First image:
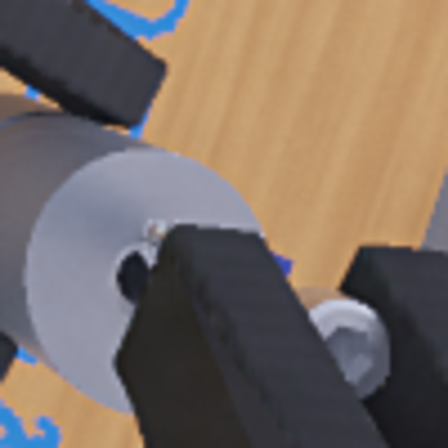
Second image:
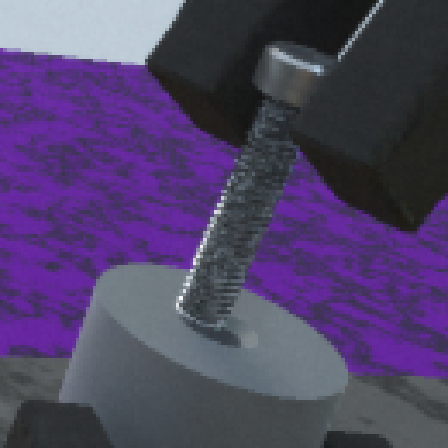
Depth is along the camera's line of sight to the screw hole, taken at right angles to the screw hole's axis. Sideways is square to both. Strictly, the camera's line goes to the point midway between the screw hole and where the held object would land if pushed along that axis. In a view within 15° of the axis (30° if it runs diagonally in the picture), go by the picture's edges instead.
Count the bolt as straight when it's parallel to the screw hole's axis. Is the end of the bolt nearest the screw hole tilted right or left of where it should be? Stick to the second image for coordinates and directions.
left

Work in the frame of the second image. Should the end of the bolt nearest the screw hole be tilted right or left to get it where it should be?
right

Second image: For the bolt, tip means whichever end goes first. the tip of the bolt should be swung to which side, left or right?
right

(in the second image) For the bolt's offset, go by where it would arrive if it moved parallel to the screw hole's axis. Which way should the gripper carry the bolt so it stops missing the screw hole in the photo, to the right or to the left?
It should carry it to the right.

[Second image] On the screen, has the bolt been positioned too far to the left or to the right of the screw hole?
It has been positioned too far to the left.

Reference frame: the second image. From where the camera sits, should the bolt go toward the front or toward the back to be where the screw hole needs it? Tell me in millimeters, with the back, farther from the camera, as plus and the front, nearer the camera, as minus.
+3 mm

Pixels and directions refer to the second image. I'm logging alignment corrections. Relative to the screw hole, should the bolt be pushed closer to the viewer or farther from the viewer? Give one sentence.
It should be pushed farther from the viewer.
